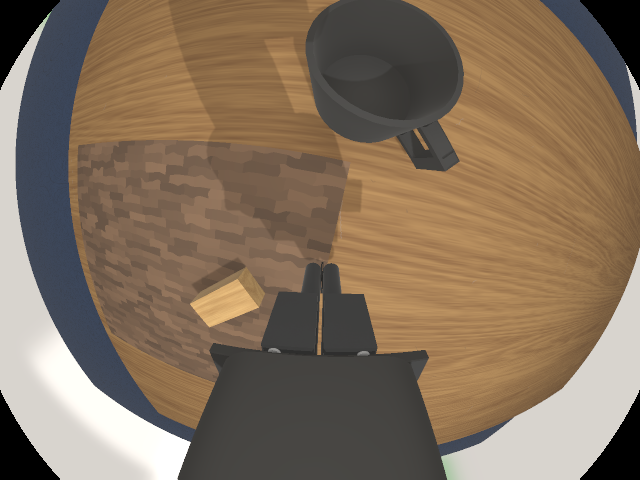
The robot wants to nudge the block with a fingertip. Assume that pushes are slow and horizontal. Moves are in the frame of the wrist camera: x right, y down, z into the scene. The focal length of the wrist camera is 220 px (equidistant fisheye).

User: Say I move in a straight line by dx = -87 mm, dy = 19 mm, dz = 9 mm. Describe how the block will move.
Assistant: It slides, and turns counterclockwise by about 20° (seen from above).

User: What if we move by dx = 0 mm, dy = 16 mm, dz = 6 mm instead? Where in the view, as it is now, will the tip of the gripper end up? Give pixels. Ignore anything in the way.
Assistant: [322, 289]

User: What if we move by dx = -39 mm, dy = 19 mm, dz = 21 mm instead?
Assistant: [279, 288]
